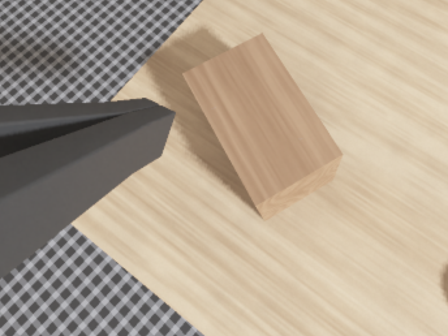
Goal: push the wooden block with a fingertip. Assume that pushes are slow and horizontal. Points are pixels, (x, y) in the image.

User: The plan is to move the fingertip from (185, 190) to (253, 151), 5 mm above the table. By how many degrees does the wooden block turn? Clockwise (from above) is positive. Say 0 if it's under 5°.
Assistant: 0
